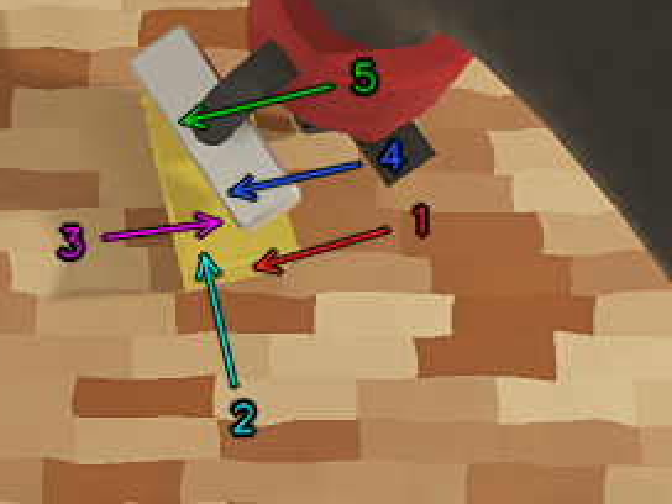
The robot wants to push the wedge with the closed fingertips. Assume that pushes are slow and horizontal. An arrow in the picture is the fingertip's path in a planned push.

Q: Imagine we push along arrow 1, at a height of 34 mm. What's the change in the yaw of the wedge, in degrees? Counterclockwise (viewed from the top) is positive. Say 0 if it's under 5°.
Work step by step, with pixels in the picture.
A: The push goes from [386, 230] to [257, 267].
In the picture, it goes mostly left.
The center of mass is at [222, 204]. Projected to the push's height, it's at [225, 196].
The push's line passes below the center of mass.
Pushing left, below the center of mass, turns it clockwise.
Answer: -20
